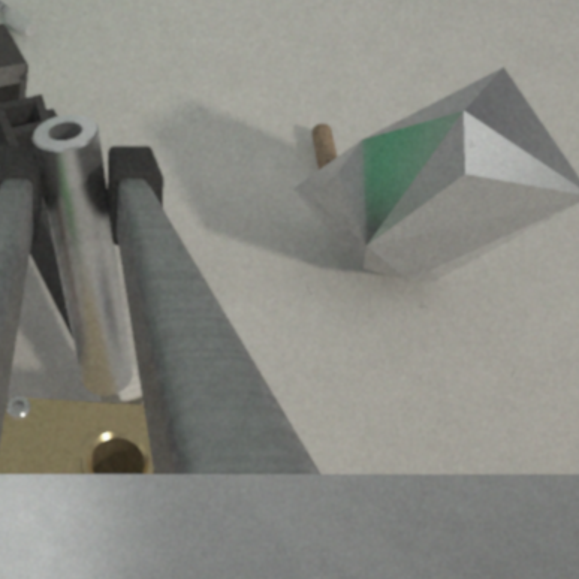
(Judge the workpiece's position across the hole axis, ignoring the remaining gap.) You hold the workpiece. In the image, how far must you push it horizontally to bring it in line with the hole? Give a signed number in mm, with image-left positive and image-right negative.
-4 mm
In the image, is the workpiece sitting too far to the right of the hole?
No
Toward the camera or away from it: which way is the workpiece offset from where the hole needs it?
Away
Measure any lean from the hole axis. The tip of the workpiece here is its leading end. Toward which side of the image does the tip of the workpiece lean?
Right
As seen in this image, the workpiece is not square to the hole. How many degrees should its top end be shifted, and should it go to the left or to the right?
8 degrees, to the right
